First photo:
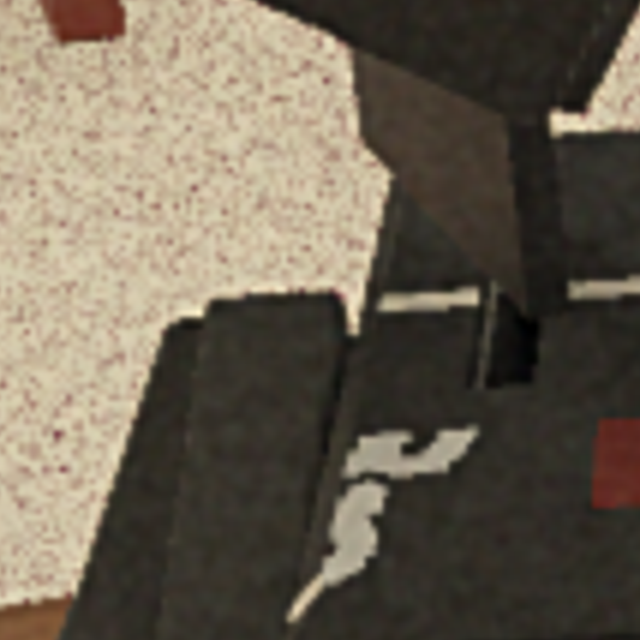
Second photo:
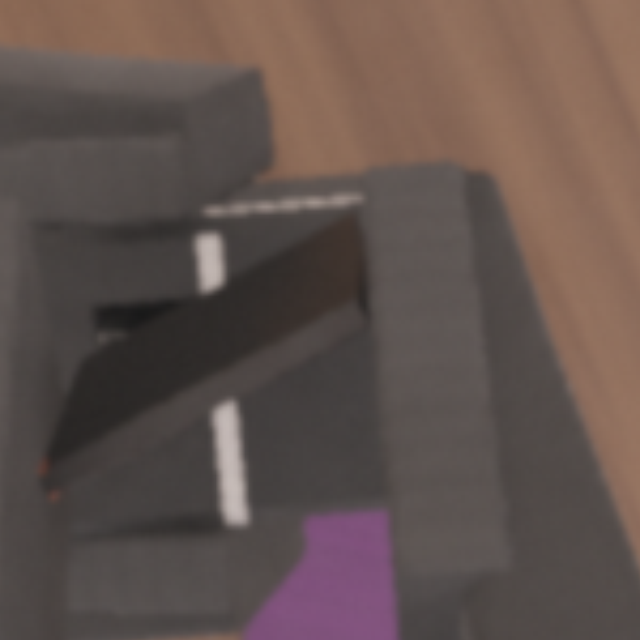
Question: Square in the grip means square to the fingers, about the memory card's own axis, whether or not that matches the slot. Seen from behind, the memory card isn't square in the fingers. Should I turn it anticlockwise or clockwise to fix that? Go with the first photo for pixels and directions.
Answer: clockwise
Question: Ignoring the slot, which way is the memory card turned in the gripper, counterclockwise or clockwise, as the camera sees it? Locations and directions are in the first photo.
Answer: It's turned counterclockwise in the gripper.
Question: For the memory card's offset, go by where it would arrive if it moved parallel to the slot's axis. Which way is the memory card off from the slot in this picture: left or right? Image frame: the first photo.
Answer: left
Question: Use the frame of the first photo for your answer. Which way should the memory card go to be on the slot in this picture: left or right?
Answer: right
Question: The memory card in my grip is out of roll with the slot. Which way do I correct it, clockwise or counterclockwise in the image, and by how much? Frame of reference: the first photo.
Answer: Clockwise, by 24°.
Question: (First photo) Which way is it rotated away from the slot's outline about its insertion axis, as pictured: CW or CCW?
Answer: CCW
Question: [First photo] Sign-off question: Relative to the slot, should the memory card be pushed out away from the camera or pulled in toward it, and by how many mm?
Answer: Out away from the camera, 1.6 mm
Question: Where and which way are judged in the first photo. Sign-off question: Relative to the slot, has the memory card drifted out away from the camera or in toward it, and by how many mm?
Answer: In toward the camera, 1.6 mm
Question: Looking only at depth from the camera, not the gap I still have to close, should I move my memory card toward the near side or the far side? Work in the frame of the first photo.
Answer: Toward the far side.
